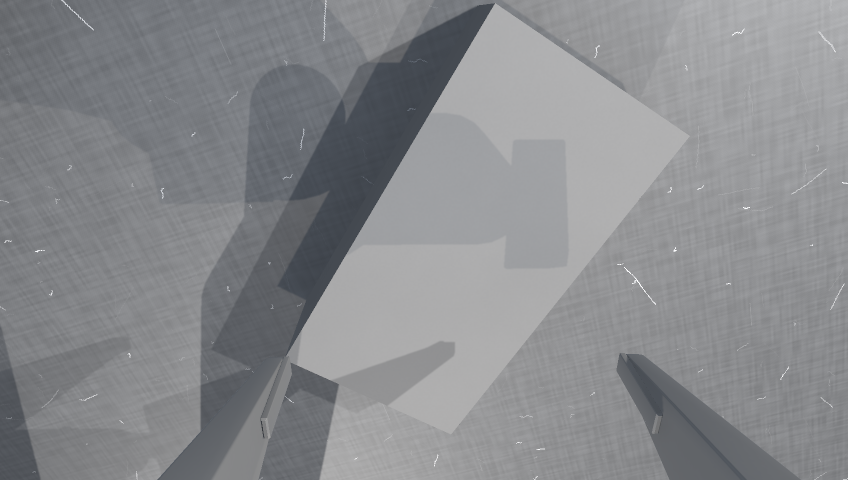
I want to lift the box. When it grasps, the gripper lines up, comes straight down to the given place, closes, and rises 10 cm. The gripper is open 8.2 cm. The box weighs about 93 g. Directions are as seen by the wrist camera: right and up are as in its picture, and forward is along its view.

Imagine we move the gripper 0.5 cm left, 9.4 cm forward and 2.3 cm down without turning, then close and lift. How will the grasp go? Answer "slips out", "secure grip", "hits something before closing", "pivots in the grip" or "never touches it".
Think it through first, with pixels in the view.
Open fingertips: (335, 364) and (524, 362)
Their height above the table: 0.7 cm
Way in: clear.
The fingers overlap it by 3.4 cm from their tips.
They meet a corner or a slope.
That's too steep for friction to hold.
Answer: slips out
